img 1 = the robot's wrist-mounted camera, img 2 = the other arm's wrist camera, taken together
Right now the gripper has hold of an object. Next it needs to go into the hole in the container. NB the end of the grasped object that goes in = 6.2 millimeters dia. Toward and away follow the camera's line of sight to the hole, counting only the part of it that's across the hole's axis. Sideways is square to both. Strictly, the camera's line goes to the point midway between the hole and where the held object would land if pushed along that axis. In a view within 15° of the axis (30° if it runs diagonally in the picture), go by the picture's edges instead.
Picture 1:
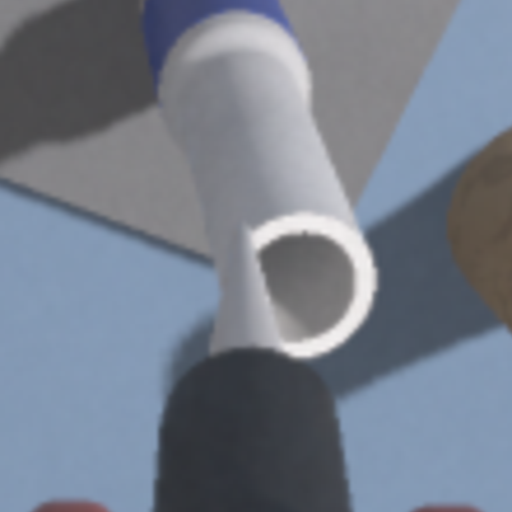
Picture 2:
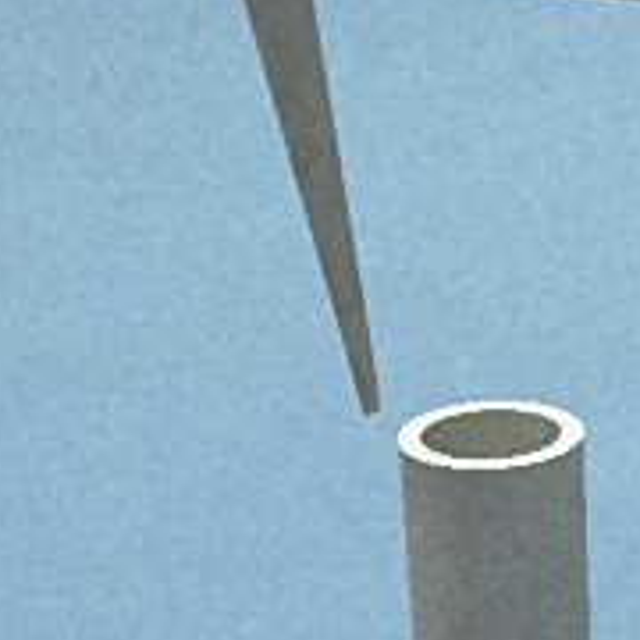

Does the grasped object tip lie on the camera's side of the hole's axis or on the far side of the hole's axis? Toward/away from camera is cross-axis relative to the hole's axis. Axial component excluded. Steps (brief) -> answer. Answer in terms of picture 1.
Picture 1: tip at (241, 230), hole at (298, 287)
Picture 2: tip at (372, 411), hole at (490, 433)
Let g be the gap along the axis, d the offset away from picture 1's camera, and s the offset to the right in picture 1
s ≈ -2.9 mm
In picture 1 it looks -5.6 mm out along the axis: 0.39 g + 0.92 d + 0.02 s = -5.6
In picture 2 it looks 1.8 mm out along the axis: 0.94 g - 0.11 d + 0.34 s = 1.8
Solving: g = 2.2 mm, d = -6.9 mm
Answer: camera's side
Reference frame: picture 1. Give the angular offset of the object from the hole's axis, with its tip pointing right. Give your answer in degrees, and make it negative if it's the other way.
3
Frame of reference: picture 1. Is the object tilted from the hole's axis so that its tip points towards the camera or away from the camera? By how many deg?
away, 7 degrees
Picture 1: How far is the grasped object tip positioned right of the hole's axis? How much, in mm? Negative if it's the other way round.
-2.9
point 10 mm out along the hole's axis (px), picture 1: (314, 337)
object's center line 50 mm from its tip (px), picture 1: (249, 455)
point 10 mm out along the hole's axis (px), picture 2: (482, 285)
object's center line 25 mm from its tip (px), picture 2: (285, 26)
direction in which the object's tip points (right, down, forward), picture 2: [0.18, 0.86, 0.47]
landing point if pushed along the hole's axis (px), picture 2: (375, 443)
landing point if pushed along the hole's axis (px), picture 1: (239, 220)
